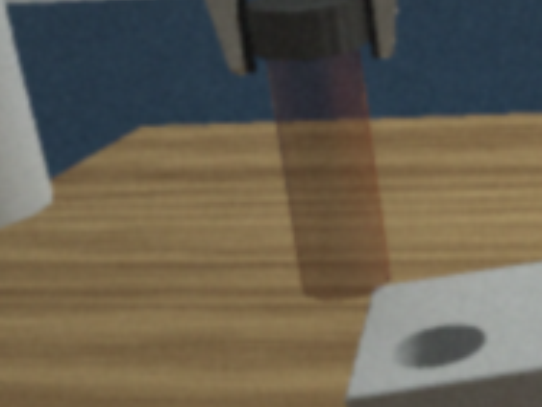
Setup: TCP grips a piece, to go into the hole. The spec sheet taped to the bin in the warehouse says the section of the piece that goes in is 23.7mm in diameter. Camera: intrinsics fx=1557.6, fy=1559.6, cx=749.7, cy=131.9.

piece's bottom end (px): (347, 285)
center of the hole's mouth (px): (438, 346)
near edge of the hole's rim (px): (444, 365)
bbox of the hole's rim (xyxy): [390, 324, 486, 368]
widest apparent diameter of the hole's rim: 97 px
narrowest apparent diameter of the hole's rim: 40 px
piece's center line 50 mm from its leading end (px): (321, 111)
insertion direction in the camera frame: [0.11, 0.94, 0.32]
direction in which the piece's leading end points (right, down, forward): [0.06, 0.95, 0.30]
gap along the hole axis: 0.009 m
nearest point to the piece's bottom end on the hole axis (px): (432, 314)
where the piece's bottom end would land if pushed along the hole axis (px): (353, 315)

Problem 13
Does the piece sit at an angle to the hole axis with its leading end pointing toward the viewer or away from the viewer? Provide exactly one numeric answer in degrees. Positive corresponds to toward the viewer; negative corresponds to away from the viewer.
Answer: 0

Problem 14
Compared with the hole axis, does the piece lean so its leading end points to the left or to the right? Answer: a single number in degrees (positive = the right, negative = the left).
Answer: -3

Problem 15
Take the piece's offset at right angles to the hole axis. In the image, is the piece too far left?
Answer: Yes

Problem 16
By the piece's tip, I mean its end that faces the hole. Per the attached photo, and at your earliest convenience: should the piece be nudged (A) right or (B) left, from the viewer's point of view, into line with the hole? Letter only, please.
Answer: A

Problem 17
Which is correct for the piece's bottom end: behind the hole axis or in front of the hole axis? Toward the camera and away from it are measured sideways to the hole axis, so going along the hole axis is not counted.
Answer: behind

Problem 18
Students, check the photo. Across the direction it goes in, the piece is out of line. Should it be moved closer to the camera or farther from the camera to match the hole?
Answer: Closer
